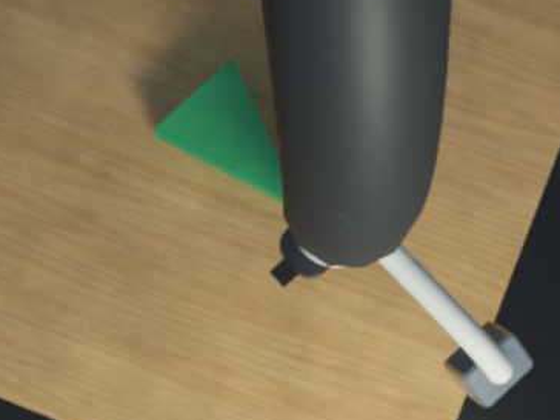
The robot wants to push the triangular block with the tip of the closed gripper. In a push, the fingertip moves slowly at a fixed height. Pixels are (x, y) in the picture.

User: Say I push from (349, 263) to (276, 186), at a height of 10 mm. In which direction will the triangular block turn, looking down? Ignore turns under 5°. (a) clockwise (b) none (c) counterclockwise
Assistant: b
